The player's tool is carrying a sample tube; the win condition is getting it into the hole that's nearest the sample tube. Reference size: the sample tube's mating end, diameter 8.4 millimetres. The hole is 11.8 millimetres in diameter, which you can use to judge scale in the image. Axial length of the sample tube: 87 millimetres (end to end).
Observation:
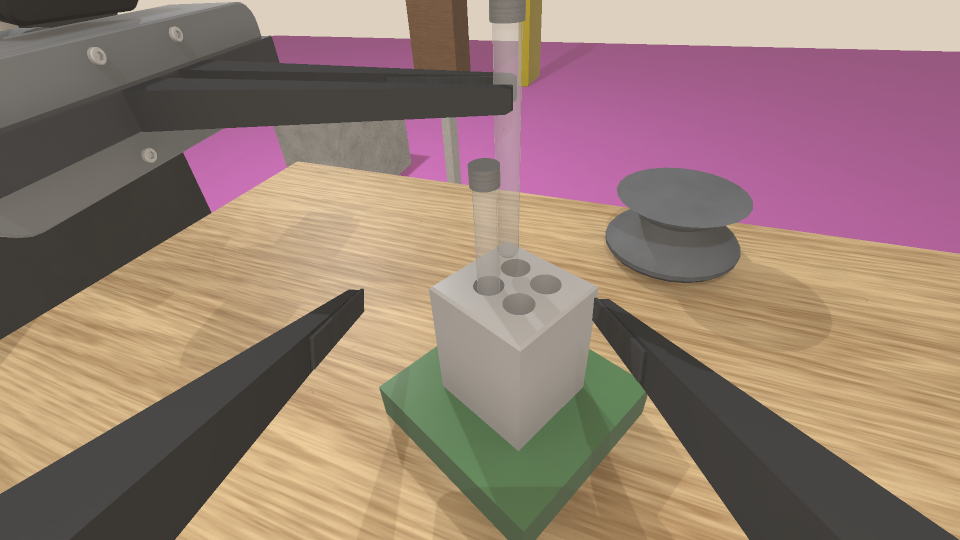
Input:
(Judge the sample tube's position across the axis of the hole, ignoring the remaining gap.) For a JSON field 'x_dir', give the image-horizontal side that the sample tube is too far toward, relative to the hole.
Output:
left
